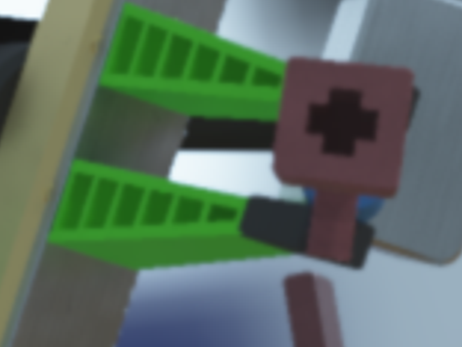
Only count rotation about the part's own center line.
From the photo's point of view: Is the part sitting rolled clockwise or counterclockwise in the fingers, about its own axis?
Counterclockwise
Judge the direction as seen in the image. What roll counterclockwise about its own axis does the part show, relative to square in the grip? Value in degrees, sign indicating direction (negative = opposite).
10
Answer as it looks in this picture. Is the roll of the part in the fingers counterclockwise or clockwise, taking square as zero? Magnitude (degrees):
10 deg counterclockwise
